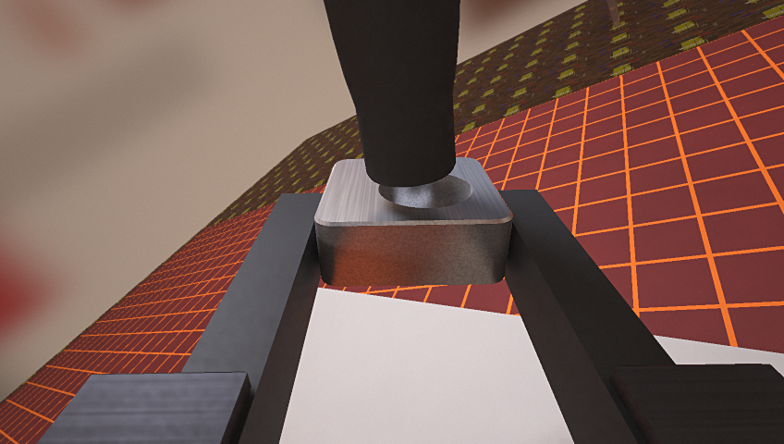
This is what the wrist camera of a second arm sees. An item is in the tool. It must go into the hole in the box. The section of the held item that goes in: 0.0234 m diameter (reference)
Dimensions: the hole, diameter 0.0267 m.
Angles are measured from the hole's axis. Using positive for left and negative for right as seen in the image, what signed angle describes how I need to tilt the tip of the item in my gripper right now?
6.3°
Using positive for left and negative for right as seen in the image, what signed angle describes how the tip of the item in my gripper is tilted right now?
-6.3°
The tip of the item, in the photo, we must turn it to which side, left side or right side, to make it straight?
left
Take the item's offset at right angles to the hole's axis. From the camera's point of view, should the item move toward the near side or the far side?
Toward the far side.
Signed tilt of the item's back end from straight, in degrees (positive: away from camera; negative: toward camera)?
-3.1°
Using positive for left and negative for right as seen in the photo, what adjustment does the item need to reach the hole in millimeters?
-3.9 mm
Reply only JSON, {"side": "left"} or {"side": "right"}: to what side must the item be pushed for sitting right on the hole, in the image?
{"side": "right"}
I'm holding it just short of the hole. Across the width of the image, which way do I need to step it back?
To the right.
